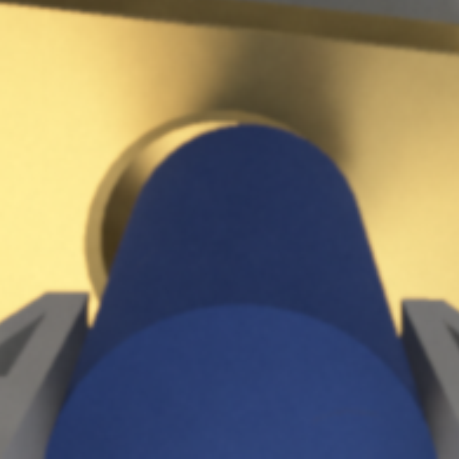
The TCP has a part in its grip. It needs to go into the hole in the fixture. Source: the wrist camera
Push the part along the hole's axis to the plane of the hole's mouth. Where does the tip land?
(246, 210)

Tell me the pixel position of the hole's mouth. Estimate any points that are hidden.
(221, 244)

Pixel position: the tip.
(246, 240)

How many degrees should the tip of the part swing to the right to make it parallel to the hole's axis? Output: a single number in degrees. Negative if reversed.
-1

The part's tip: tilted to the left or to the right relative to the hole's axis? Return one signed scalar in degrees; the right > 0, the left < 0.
1

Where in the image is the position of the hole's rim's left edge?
(98, 243)

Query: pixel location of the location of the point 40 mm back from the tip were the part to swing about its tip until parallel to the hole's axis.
(249, 439)

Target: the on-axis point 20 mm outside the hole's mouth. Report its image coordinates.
(217, 319)

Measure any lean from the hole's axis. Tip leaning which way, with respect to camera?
Away from the camera.

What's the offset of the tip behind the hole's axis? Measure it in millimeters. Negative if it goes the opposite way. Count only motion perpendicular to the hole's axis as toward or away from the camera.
-4.9

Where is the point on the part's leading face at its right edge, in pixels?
(364, 242)
